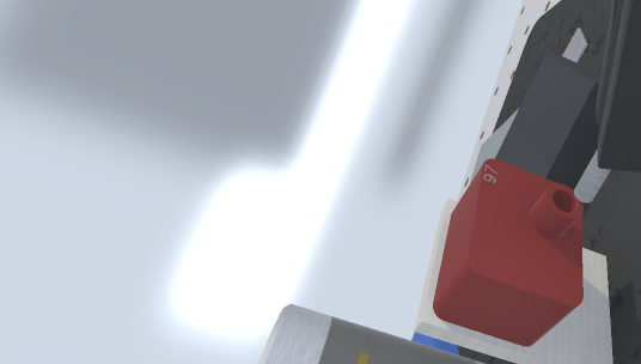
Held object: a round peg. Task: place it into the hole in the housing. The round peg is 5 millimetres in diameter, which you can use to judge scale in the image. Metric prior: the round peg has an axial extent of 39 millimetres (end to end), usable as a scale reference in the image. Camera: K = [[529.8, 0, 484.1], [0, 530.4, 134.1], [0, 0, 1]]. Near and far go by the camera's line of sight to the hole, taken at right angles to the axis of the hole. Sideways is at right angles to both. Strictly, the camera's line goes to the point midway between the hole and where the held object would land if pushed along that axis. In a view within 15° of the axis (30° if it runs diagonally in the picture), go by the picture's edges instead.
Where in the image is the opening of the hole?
(564, 200)
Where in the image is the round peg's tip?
(583, 194)
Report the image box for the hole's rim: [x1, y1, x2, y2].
[553, 189, 576, 212]
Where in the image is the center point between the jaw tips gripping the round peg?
(620, 135)
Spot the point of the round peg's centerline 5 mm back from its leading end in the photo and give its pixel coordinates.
(591, 181)
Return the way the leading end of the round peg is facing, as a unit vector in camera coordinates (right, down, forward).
[-0.24, 0.69, 0.68]
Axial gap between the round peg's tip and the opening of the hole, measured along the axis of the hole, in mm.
5.1 mm
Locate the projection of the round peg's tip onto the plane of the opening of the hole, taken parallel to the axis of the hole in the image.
(573, 206)
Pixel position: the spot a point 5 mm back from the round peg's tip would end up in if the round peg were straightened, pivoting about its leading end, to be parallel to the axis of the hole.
(594, 182)
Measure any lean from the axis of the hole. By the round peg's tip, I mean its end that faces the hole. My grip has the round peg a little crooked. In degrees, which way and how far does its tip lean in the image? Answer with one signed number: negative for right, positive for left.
-8°
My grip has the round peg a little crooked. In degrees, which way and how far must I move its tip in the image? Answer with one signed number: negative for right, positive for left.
8°
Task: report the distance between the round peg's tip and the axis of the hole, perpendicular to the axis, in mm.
2.4
